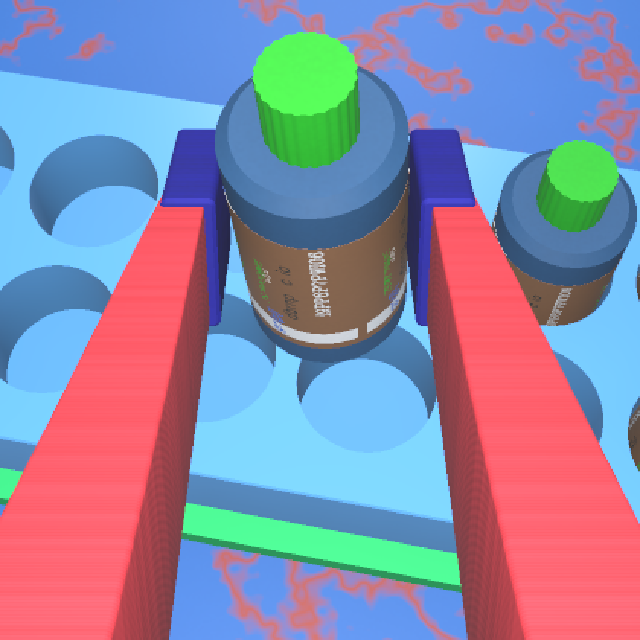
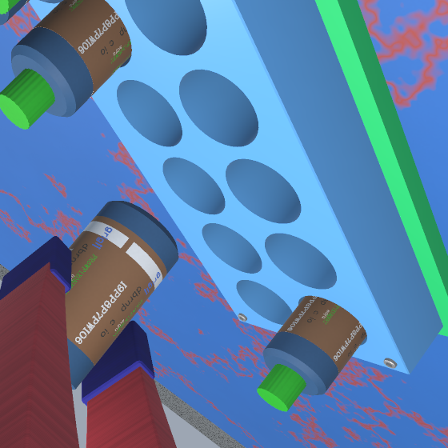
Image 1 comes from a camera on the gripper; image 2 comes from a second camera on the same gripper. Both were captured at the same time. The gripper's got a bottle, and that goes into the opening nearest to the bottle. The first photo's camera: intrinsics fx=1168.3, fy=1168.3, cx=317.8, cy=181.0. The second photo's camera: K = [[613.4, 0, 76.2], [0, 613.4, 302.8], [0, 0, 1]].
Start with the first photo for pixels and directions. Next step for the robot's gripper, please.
Swing the bottle's rear end 3 deg right, pivoting on its leading end. Move the bottle 8.1 mm right. Then push it straight in.
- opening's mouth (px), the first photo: [367, 383]
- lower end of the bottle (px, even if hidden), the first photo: [329, 295]
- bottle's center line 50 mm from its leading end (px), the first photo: [311, 132]
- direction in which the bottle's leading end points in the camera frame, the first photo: [0.06, 0.53, 0.85]
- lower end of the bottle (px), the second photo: [145, 227]
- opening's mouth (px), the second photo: [217, 109]
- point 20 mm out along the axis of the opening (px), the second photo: [176, 154]
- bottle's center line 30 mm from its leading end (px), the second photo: [81, 306]
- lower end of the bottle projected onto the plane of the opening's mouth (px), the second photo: [231, 130]
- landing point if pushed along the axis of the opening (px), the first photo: [327, 380]
